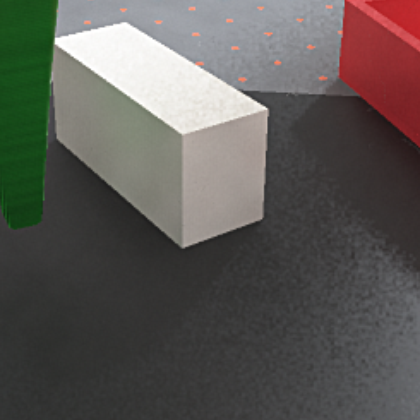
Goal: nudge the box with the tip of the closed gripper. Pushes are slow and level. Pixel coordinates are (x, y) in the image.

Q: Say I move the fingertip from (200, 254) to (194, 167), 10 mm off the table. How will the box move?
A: It slides, and turns counterclockwise by about 10° (seen from above).
